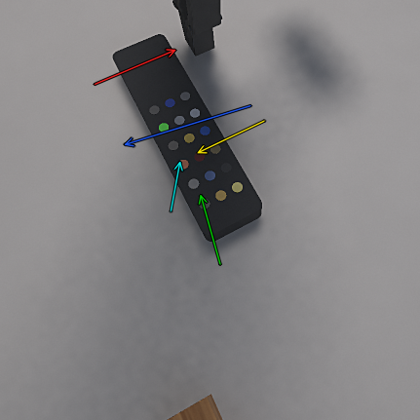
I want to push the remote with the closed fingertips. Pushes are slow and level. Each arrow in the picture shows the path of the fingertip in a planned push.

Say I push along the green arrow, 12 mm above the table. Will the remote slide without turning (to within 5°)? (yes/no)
yes
